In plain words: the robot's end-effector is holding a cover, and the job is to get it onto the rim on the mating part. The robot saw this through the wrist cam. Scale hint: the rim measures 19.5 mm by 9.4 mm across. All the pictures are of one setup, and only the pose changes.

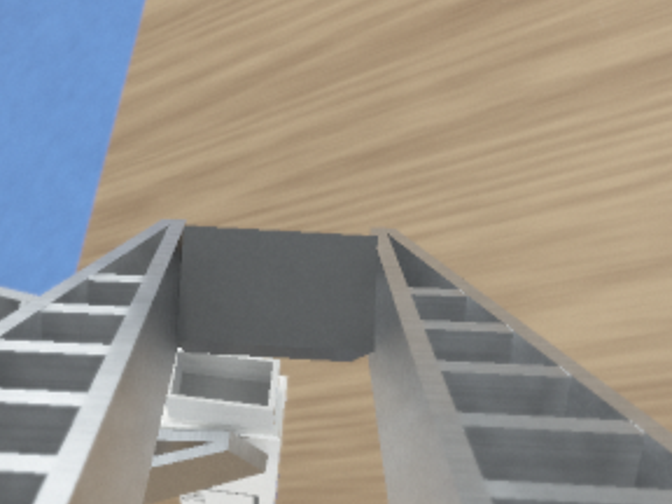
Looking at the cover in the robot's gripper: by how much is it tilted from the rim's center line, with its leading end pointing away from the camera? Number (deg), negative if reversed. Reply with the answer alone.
18
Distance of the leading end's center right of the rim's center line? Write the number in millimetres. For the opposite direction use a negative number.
7.9
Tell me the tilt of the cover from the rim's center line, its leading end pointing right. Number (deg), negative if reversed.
-1
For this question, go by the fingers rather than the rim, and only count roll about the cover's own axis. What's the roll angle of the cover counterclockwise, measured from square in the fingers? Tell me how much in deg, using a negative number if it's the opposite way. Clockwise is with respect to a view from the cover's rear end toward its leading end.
0
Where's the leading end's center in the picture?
(269, 308)
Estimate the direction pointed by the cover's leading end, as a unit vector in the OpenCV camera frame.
[0.01, 0.16, 0.99]

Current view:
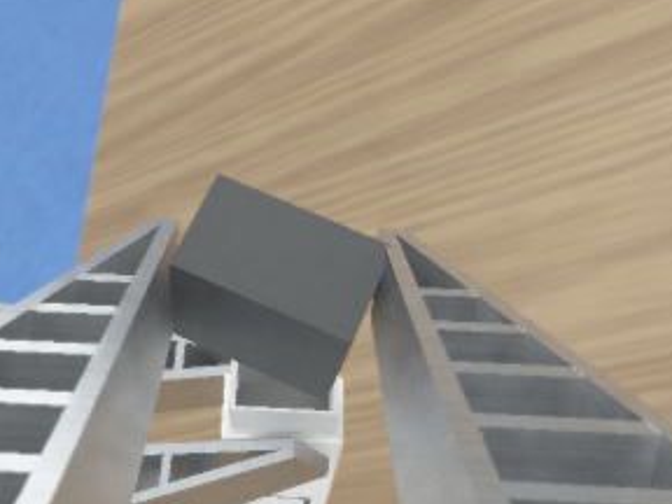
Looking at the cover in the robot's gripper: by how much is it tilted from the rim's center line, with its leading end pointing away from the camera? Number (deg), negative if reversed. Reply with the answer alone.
0
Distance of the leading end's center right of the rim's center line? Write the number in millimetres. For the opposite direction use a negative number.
-3.4
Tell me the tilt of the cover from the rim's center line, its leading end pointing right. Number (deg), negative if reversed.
-4
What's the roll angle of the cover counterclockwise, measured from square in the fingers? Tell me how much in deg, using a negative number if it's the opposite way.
-21
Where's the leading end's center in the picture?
(266, 324)
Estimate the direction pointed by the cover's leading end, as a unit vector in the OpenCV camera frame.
[-0.04, 0.44, 0.90]

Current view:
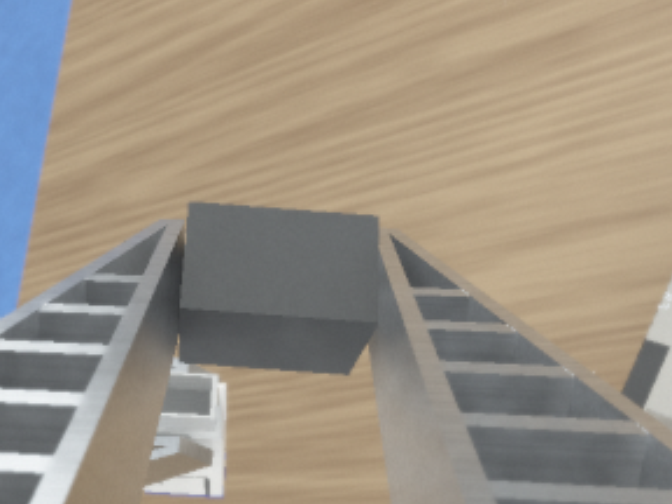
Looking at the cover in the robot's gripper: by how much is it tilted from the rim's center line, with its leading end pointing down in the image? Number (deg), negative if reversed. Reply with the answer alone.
0
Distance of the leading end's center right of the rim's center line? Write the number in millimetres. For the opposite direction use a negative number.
17.4
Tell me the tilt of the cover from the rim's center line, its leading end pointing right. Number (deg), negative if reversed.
-3
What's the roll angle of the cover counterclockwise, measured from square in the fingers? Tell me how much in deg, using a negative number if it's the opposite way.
0
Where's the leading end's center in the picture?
(265, 322)
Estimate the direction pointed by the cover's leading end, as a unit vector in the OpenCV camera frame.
[-0.05, 0.40, 0.92]

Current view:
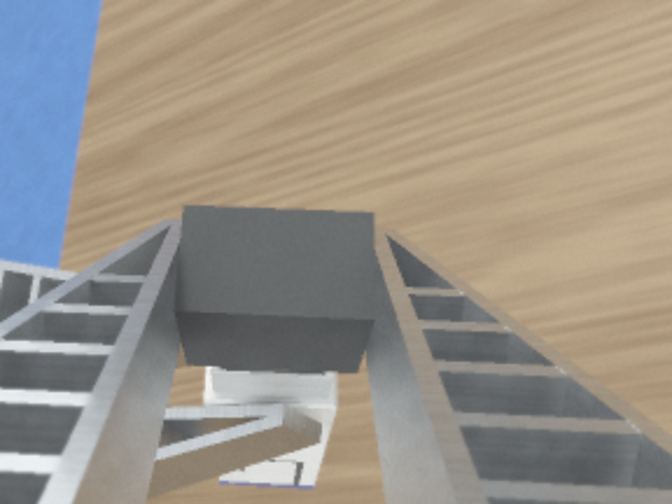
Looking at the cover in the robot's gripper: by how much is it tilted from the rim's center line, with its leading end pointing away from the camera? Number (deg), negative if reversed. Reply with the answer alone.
0
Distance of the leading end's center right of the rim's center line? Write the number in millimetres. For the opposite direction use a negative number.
0.0
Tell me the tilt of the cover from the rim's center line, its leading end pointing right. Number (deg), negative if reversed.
0
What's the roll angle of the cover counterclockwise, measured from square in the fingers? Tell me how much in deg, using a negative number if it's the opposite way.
0
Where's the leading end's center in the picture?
(273, 322)
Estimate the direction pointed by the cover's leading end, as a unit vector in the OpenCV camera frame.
[0.04, 0.40, 0.92]
